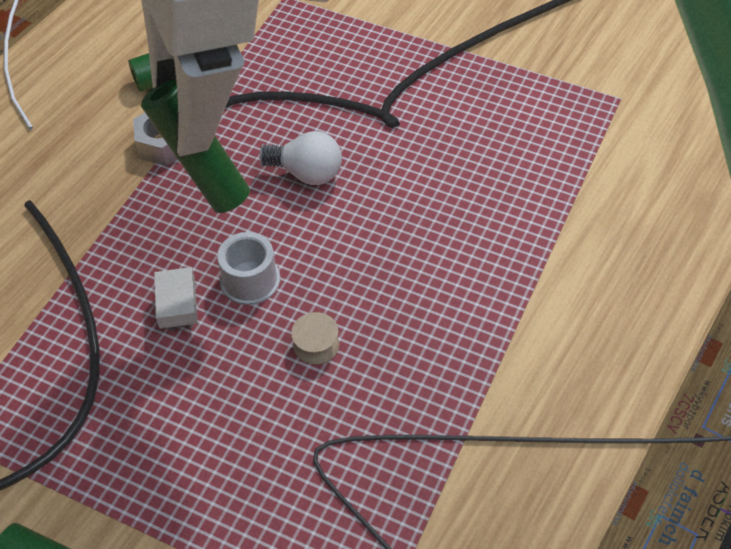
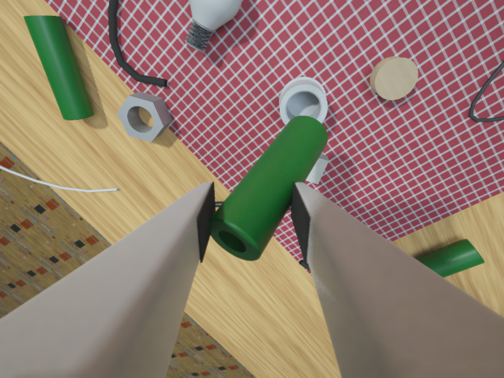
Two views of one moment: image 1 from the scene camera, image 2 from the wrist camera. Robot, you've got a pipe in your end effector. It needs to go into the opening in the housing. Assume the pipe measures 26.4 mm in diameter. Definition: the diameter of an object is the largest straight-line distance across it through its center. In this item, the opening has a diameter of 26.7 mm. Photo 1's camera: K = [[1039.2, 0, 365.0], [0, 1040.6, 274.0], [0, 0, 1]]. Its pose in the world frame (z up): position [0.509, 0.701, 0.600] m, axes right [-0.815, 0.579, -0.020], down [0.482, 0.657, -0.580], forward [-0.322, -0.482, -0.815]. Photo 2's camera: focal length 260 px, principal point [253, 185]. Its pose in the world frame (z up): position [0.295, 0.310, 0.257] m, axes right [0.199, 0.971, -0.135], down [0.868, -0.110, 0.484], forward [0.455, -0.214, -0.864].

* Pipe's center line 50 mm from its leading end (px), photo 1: [189, 136]
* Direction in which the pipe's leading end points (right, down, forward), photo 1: [0.43, 0.69, 0.58]
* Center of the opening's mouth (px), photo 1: [245, 253]
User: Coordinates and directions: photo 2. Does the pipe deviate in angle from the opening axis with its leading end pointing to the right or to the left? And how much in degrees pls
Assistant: Right, 22°
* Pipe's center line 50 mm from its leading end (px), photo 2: [267, 190]
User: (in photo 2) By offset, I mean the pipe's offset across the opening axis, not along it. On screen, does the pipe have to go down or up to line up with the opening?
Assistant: Up
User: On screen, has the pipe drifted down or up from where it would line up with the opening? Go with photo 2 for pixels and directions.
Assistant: Down
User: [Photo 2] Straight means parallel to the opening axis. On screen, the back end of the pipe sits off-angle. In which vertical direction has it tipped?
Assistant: Down
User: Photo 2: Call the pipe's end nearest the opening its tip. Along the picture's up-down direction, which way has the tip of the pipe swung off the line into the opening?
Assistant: Upward
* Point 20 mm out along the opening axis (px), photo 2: [304, 116]
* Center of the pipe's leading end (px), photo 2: [306, 135]
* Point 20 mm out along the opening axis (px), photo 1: [241, 235]
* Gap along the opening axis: 5.85 cm
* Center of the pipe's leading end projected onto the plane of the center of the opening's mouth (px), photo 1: [242, 254]
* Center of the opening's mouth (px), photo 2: [303, 109]
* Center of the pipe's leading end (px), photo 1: [231, 198]
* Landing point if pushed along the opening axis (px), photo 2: [303, 112]
